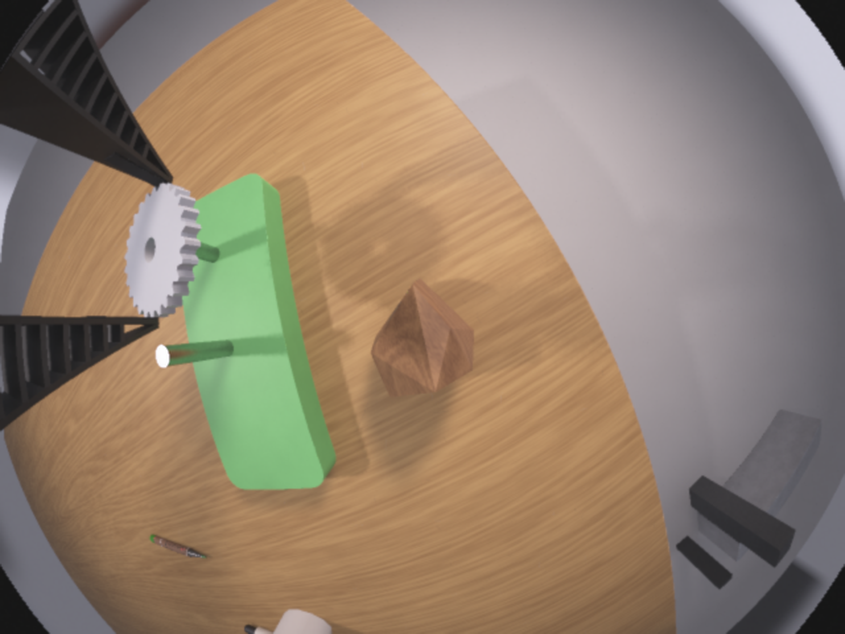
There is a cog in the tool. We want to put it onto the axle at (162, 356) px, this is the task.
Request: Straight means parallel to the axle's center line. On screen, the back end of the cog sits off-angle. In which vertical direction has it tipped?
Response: Down

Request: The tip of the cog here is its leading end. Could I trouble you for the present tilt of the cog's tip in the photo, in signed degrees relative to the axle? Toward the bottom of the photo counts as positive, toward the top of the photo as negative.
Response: -5°

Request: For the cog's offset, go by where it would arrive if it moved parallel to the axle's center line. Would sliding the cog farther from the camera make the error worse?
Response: No

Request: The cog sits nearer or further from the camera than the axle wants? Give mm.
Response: Nearer, 6 mm.

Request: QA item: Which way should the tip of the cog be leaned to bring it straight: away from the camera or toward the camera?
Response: The tip should be leaned 8° away from the camera.

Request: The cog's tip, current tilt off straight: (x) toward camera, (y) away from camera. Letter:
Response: x

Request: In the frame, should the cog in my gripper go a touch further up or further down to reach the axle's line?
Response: down

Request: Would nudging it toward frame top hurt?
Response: Yes

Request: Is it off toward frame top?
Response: Yes
